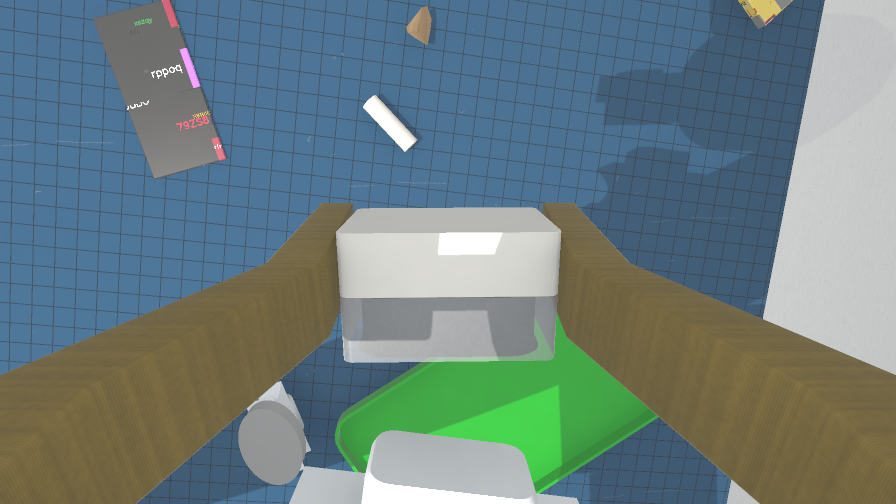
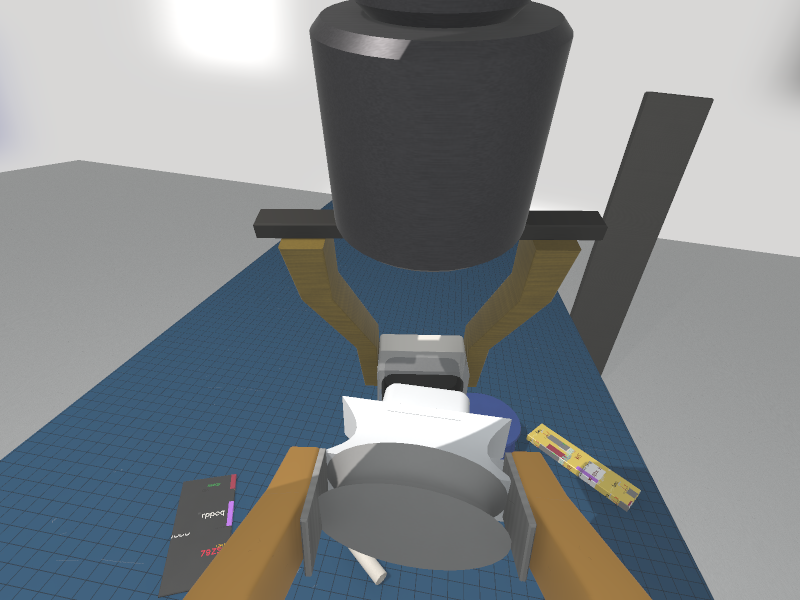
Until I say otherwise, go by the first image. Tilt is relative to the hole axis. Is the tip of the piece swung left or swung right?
It's swung right.
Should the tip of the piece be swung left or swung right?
It should be swung left.
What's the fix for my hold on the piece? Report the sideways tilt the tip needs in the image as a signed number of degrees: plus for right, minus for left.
-9°
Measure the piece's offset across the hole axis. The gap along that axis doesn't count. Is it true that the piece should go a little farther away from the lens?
Yes
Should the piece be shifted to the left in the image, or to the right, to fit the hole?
It should be shifted to the left.
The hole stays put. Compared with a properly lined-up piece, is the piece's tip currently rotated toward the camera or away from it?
The tip is rotated 4° away from the camera.
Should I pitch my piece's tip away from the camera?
No.
